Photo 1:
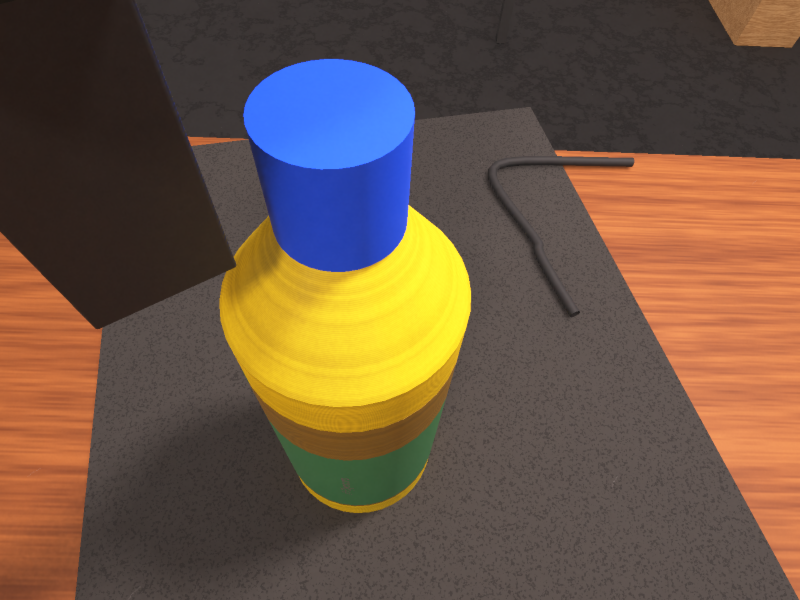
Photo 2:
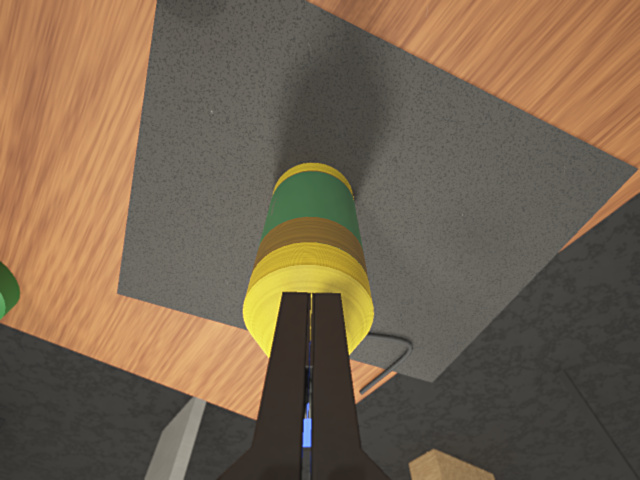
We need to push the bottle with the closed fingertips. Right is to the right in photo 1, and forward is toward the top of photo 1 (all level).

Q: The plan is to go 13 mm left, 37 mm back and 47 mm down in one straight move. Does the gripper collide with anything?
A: No.
